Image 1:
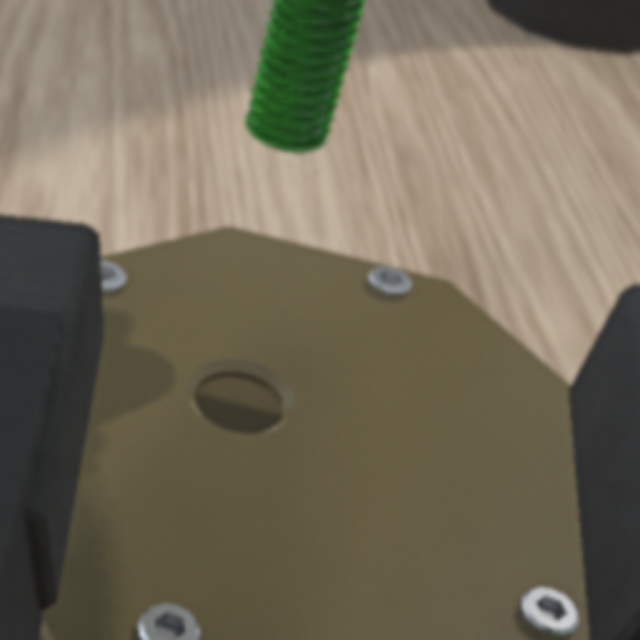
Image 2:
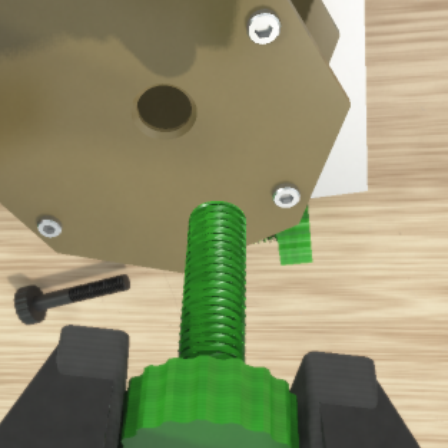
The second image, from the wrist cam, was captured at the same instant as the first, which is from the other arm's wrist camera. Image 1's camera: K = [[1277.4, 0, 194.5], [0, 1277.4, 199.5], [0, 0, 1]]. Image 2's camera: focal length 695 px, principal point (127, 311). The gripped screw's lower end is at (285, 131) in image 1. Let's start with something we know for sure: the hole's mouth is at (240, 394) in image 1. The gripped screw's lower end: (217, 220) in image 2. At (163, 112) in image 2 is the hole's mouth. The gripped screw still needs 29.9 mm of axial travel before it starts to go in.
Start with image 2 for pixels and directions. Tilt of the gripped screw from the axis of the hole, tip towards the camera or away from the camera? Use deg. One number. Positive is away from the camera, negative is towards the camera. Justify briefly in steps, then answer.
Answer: If it were straight, the gripped screw would be seen about 44° from end-on
It's seen about 46° from end-on
Its back end leans 46 - 44 = 2° away from the camera, so its tip points towards the camera
Answer: -2
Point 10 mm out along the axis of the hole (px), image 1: (255, 329)
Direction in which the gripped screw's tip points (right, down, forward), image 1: [-0.18, 0.82, 0.54]
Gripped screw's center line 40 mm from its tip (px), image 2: (207, 433)
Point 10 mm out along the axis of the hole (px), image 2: (159, 144)
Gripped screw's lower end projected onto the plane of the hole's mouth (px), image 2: (221, 113)
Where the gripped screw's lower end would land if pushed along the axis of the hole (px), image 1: (241, 335)
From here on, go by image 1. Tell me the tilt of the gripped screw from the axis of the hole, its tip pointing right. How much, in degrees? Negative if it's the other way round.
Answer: -2
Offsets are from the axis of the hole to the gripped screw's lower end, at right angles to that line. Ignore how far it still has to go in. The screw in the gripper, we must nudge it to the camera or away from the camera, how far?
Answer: To the camera, 11.2 mm.
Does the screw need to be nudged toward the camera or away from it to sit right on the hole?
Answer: Toward it
